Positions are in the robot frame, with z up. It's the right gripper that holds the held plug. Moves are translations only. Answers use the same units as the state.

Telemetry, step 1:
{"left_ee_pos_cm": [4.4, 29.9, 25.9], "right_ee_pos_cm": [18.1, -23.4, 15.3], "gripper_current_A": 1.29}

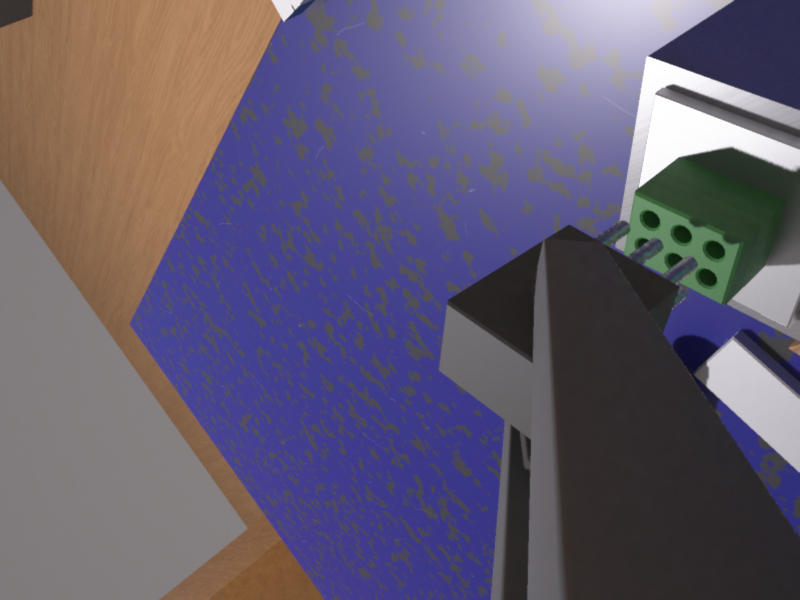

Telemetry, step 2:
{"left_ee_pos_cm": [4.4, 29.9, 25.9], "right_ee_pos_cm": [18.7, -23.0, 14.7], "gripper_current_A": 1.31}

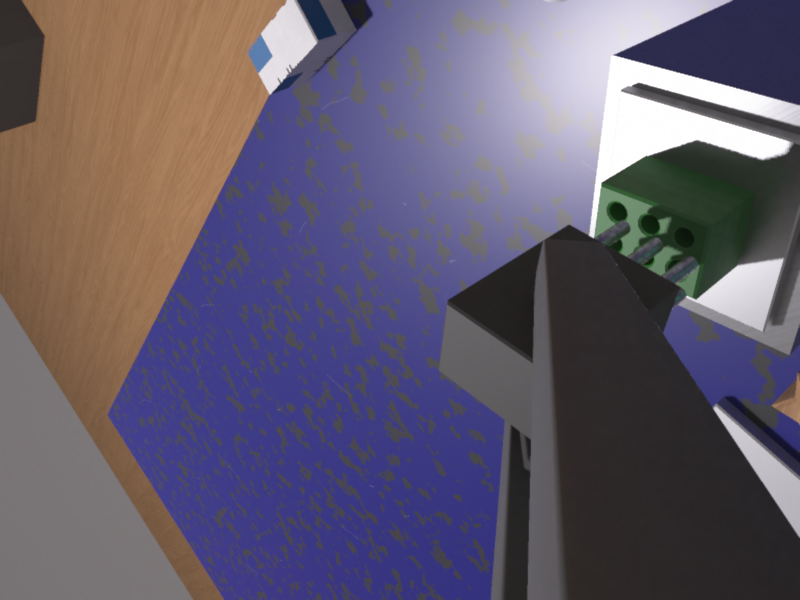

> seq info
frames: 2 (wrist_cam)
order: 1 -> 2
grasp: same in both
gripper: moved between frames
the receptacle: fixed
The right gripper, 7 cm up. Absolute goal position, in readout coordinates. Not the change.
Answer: [18.7, -23.0, 21.7]
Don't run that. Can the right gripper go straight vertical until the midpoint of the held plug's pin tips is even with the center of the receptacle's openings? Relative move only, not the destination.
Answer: [0.0, 0.0, -0.3]
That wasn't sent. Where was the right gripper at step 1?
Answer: [18.1, -23.4, 15.3]
